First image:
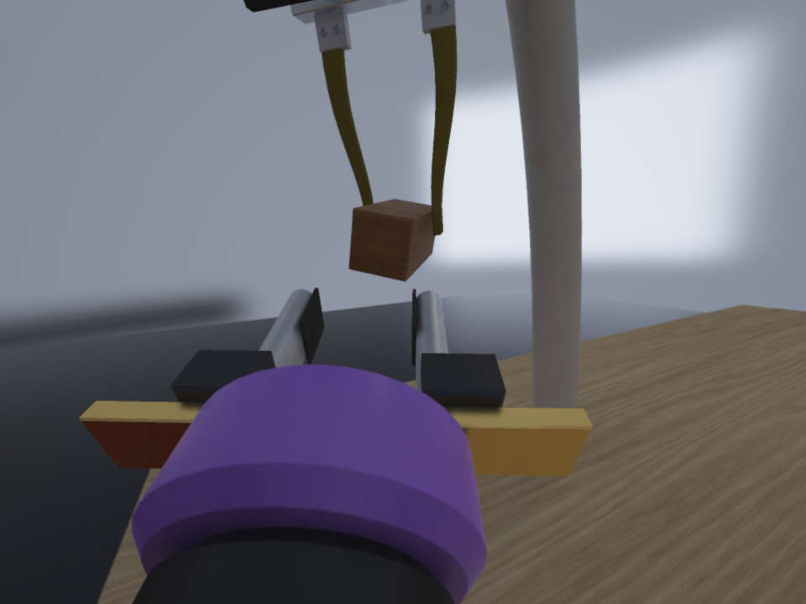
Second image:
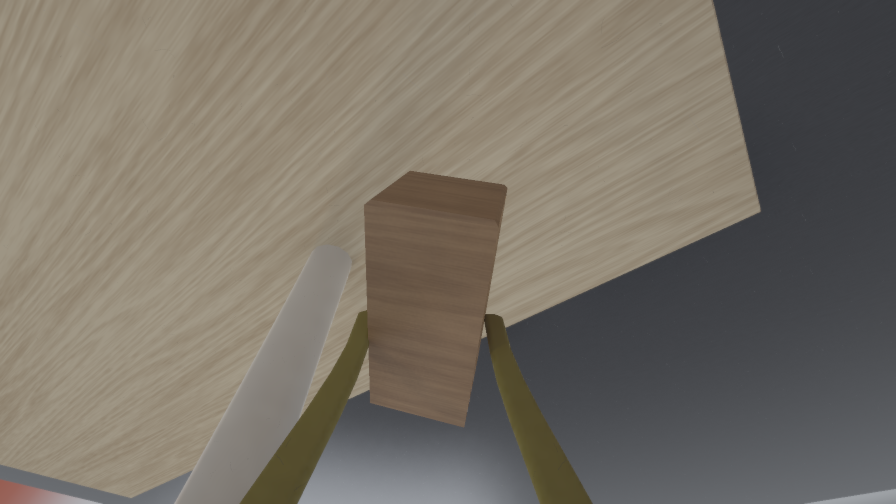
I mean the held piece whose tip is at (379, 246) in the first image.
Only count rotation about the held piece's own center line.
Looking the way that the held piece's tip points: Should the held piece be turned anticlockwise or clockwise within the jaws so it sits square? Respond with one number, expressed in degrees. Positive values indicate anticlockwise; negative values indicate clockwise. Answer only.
-13
